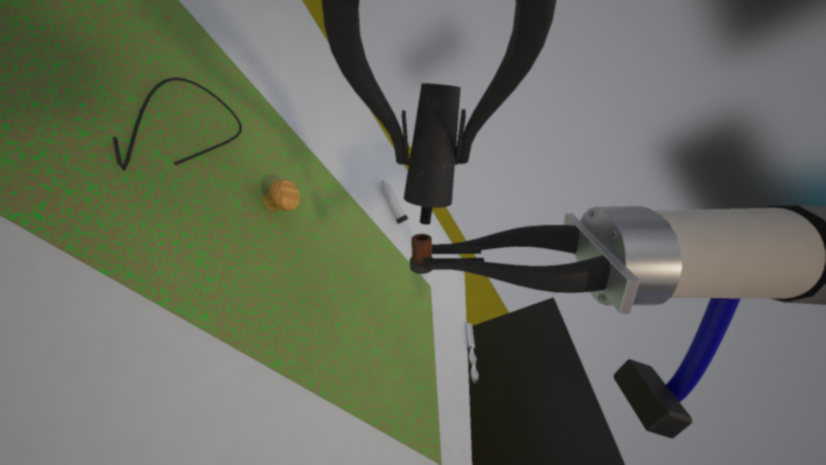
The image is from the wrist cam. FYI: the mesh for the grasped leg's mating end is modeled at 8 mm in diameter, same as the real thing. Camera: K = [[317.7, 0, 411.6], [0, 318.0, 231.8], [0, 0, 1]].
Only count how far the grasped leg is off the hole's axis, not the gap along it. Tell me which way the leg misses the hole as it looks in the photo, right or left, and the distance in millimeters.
Right, 2.4 millimeters

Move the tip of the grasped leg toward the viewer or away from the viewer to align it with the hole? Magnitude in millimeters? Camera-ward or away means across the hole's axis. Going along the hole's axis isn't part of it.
0.1 mm away

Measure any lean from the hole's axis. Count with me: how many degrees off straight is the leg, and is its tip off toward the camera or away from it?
3.0 degrees, toward the camera.

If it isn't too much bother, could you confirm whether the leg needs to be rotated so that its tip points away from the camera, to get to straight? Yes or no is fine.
Yes

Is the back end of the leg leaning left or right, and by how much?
Right, 6.4°

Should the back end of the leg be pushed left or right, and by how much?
Left, 6.4°
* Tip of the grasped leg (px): (425, 222)
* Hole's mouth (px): (421, 237)
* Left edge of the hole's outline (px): (414, 237)
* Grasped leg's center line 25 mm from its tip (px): (429, 186)
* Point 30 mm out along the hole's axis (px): (421, 195)
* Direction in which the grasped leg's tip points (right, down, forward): [-0.09, 0.92, 0.38]
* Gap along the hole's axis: 11.1 mm
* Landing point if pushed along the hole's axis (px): (425, 237)
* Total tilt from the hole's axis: 7.1 degrees
